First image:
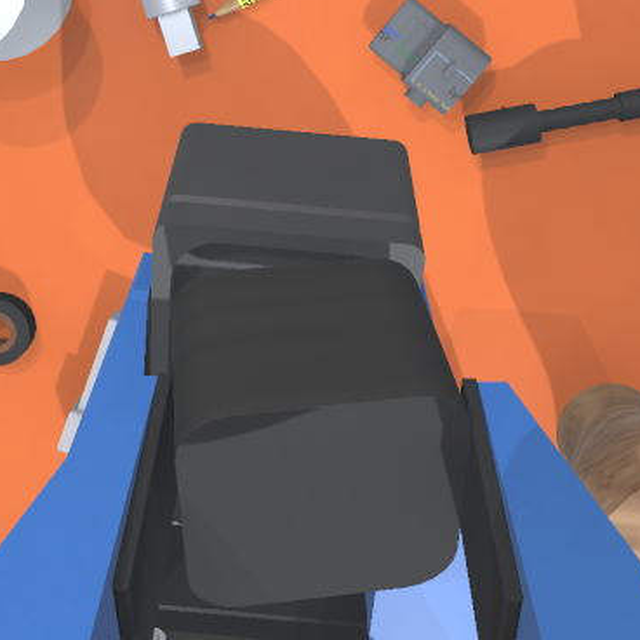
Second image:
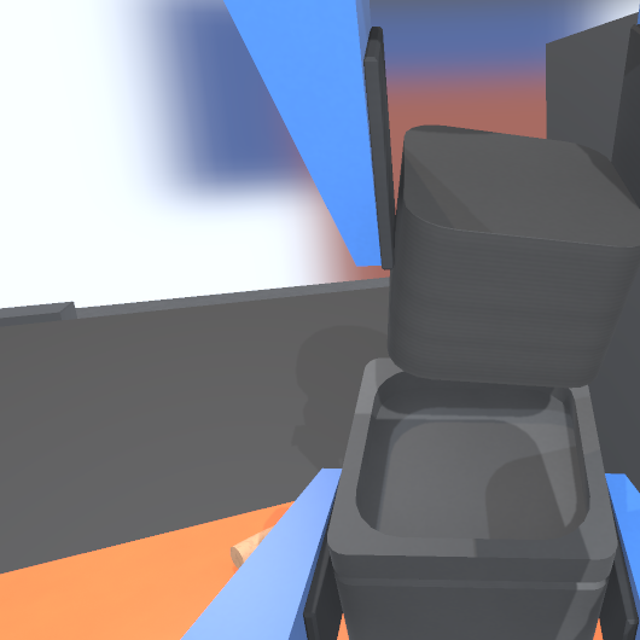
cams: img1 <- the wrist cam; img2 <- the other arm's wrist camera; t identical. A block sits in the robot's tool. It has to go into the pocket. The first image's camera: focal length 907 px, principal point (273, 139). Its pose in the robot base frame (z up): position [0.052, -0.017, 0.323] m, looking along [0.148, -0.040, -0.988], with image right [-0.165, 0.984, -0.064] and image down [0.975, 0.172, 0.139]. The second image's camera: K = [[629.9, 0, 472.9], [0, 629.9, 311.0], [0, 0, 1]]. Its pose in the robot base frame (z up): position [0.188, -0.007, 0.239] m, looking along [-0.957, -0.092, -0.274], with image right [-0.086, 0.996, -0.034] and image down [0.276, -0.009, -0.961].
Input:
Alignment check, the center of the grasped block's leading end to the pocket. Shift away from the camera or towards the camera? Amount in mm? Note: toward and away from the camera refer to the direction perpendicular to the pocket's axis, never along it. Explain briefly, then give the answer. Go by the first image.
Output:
The first image: leading end at (296, 359), pocket at (279, 339)
The second image: leading end at (488, 314), pocket at (473, 442)
Let g be the gap along the axis, d the offset away from the first image's camera, and s the offset to the right in the first image
s ≈ 2.5 mm
In the first image it looks 2.4 mm out along the axis: 0.67 g + 0.75 d - 0.01 s = 2.4
In the second image it looks 19.2 mm out along the axis: 0.66 g - 0.75 d + 0.04 s = 19.2
Solving: g = 16.2 mm, d = -11.2 mm
Answer: Away, 11.2 mm

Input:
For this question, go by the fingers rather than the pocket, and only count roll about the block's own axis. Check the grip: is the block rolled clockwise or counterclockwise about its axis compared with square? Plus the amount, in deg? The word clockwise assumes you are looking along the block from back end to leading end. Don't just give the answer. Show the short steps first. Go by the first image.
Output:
Across its leading end, its midline runs from (177, 370) to (413, 348)
Square in the fingers, that would run from (177, 370) to (413, 348)
So it's rolled about 0°
Answer: 0°

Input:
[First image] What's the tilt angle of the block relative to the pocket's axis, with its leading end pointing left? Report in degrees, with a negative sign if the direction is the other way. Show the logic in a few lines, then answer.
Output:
Leading end at (296, 359)
20 mm back along its center line: (321, 488)
If it were straight, that would be at (292, 487)
The difference has a component of 28.4 px right
At about 9.19 px/mm, that's 28.4 / 9.19 = 3.1 mm
Its back end leans asin(3.1 / 20) = 9° that way, so its leading end points left
Answer: +9

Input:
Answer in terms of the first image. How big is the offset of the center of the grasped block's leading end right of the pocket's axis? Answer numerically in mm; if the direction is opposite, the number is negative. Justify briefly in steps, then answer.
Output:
Leading end at (296, 359), pocket at (279, 339)
Gap along the axis ≈ 16.2 mm
Pushed straight in, it lands at (299, 280)
Its miss has a component of 17.2 px right
Scale that way ≈ 6.82 px/mm
Offset = 17.2 / 6.82 = 2.5 mm
Answer: +2.5

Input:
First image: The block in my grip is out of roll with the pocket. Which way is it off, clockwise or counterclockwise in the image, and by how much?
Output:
Counterclockwise, by 6°.

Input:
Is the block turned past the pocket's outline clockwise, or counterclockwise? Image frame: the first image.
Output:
counterclockwise
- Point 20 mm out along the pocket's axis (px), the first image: (273, 443)
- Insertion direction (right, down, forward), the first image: [0.05, -0.49, 0.87]
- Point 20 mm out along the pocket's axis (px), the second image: (475, 342)
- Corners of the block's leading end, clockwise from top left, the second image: (390, 251), (564, 268), (608, 391), (385, 377)
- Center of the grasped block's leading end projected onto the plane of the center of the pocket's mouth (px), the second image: (486, 391)
